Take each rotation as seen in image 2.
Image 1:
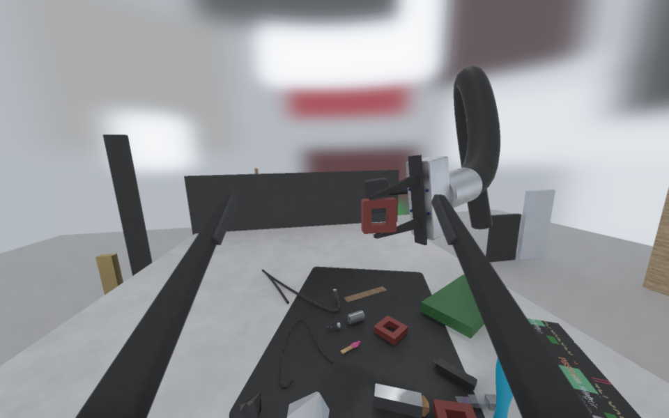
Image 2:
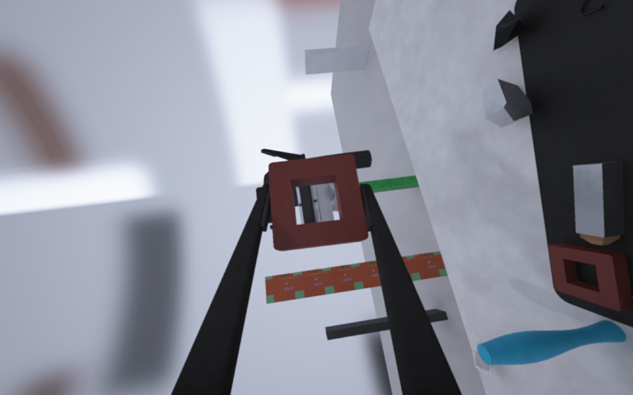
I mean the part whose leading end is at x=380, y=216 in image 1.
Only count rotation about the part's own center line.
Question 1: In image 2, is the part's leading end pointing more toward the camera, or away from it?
Away
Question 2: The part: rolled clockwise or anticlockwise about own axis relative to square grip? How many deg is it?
Anticlockwise, 7°
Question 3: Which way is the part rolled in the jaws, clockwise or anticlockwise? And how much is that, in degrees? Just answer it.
Anticlockwise, 7°
